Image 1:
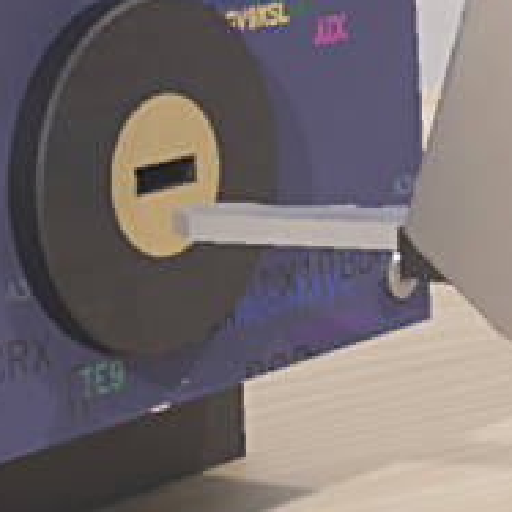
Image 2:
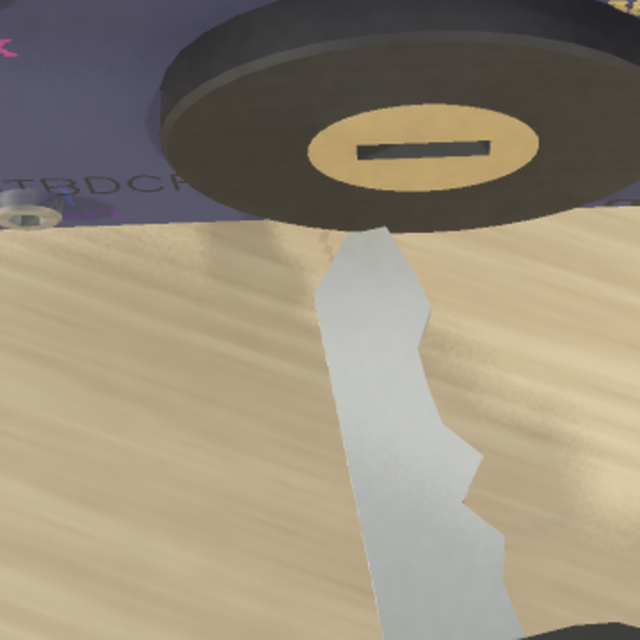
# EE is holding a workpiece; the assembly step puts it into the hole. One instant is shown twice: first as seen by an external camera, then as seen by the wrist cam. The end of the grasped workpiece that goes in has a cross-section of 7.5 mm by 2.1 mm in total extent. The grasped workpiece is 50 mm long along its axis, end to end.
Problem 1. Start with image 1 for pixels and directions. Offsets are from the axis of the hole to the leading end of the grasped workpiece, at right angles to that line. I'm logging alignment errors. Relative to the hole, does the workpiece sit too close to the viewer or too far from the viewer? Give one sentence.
It sits too close to the viewer.
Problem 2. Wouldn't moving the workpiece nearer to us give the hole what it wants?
No
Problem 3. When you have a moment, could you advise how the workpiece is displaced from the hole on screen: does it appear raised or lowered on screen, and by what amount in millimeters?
Lowered, 3.4 mm
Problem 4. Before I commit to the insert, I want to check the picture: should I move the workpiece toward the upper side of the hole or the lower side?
Move it toward the upper side in the picture.
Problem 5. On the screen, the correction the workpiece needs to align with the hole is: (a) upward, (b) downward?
(a) upward
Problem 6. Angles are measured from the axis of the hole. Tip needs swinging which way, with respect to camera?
Away from the camera.
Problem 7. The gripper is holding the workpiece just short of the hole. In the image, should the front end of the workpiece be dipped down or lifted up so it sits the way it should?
up
